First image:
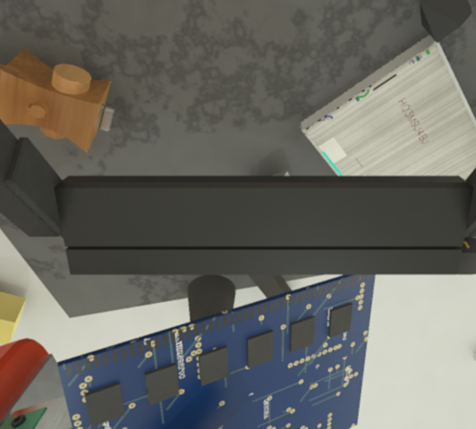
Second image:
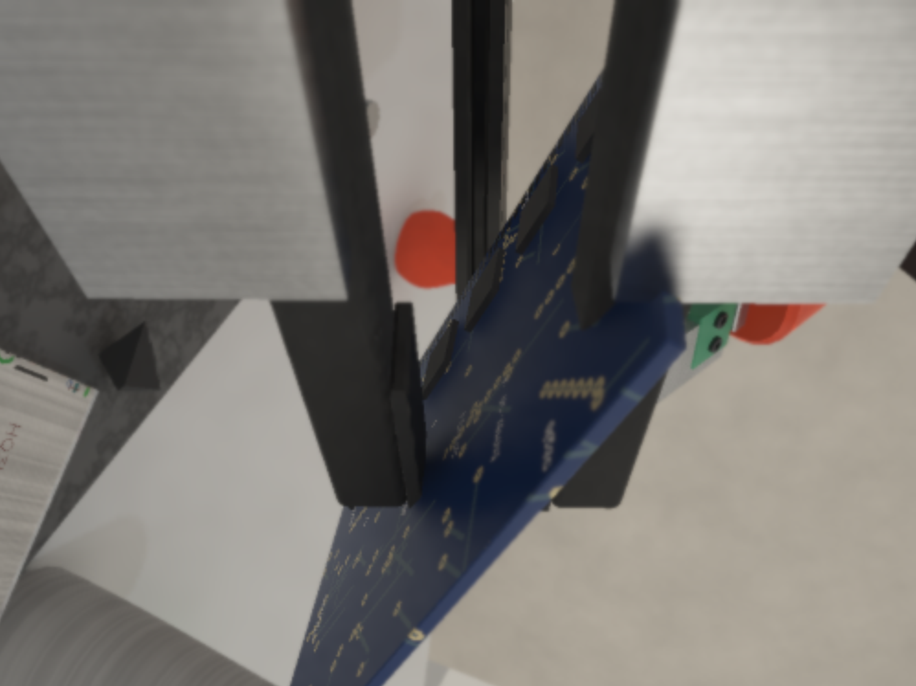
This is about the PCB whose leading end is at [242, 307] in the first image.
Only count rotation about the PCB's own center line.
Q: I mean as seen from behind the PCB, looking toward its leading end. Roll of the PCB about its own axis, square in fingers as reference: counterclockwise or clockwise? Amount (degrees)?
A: Clockwise, 28°
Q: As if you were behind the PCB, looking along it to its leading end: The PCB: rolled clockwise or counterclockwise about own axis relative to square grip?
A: Clockwise
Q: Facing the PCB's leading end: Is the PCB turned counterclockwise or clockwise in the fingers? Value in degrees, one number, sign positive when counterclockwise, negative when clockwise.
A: 28
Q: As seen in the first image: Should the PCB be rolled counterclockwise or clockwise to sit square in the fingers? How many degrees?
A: Clockwise, 28°
